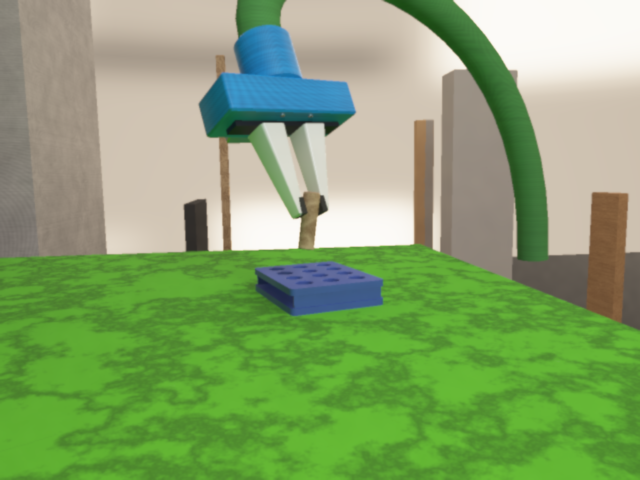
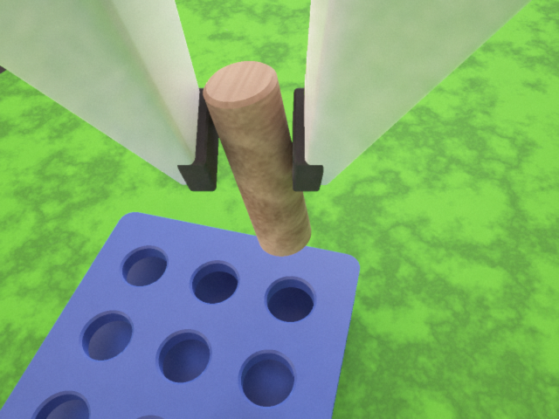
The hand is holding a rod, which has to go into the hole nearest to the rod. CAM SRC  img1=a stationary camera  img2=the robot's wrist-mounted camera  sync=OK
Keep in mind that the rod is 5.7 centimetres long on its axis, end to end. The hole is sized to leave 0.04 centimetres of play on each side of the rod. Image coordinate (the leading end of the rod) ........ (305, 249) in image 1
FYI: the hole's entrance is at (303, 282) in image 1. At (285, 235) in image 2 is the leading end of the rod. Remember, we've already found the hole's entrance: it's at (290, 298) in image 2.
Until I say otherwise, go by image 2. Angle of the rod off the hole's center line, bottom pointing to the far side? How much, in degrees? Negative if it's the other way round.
-1
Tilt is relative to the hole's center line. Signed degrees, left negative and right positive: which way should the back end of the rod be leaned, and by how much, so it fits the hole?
+8°
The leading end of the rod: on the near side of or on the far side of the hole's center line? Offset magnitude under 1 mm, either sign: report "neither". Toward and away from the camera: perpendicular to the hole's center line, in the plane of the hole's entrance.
Far side
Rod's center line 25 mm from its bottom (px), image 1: (308, 224)
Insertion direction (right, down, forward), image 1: [0.02, 0.99, 0.12]
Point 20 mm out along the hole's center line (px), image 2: (288, 269)
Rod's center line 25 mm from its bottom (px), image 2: (268, 181)
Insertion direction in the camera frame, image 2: [0.04, 0.63, 0.77]
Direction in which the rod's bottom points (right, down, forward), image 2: [0.19, 0.64, 0.75]
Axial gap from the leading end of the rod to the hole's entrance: 34.5 mm
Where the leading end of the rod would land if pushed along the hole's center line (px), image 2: (288, 290)
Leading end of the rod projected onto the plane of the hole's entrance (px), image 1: (306, 283)
